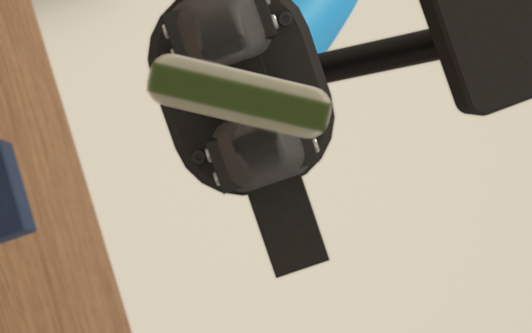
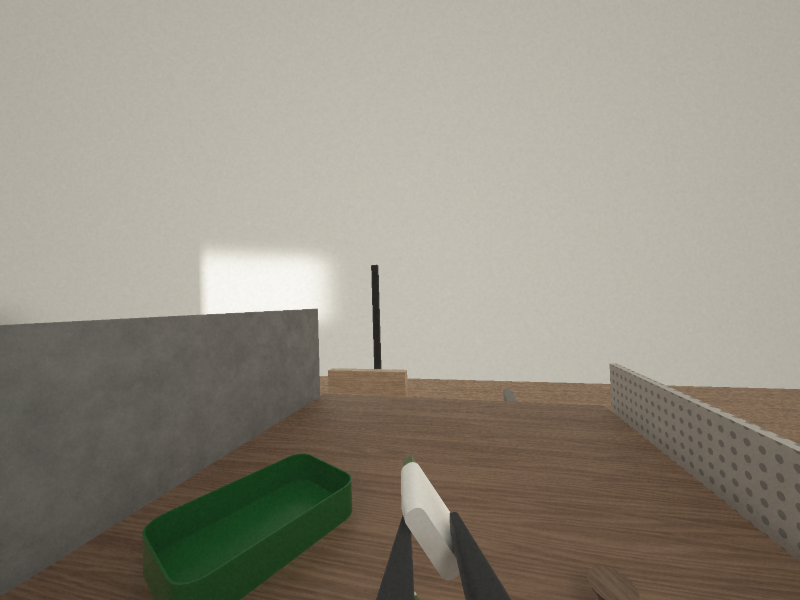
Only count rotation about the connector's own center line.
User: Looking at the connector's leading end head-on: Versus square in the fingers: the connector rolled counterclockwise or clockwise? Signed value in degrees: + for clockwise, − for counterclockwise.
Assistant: 31.8

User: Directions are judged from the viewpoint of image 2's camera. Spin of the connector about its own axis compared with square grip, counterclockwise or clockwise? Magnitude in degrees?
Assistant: counterclockwise, 31.8°

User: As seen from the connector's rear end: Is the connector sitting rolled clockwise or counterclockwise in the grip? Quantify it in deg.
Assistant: counterclockwise, 31.8°

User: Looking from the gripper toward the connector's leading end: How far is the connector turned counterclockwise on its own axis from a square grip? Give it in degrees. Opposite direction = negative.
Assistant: 31.8
